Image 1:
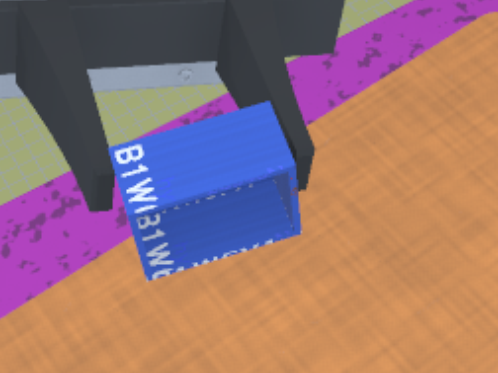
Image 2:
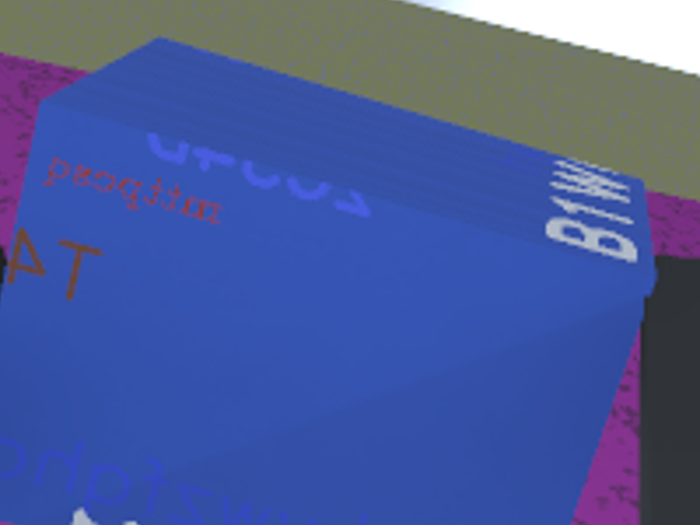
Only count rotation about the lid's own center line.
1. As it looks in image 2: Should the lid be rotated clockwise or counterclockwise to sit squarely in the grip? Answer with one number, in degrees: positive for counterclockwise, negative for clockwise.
+16
